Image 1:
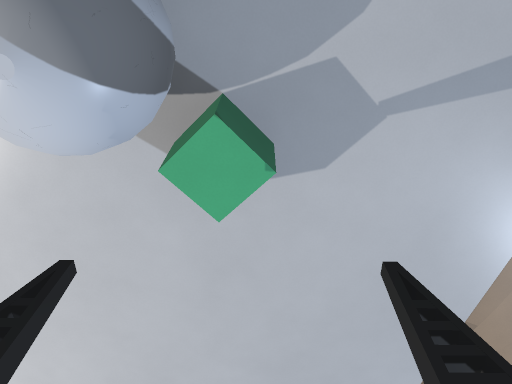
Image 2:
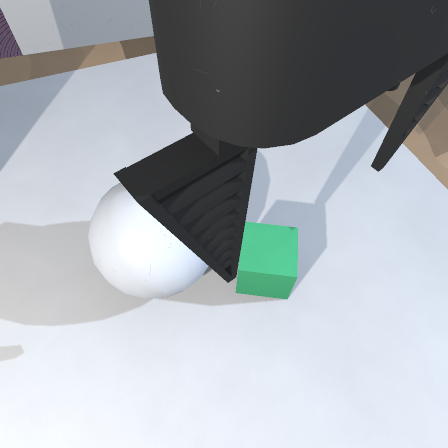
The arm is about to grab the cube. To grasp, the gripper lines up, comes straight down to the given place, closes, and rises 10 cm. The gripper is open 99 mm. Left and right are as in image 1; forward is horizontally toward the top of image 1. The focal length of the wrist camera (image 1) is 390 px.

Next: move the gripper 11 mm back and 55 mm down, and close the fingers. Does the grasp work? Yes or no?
No

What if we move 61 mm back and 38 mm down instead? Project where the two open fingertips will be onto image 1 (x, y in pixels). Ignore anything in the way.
(135, 318) and (340, 319)

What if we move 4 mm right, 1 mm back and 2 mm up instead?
(85, 272) and (394, 273)

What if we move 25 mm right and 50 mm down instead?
(181, 195) and (407, 195)

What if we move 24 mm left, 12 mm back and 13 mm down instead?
(33, 270) and (302, 271)

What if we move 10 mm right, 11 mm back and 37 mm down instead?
(142, 231) and (377, 232)
